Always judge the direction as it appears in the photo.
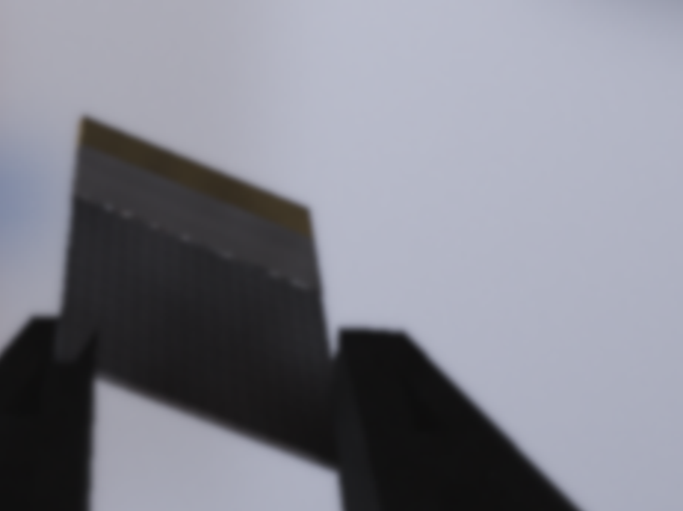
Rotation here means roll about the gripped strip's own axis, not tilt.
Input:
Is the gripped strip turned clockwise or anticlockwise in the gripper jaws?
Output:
Clockwise
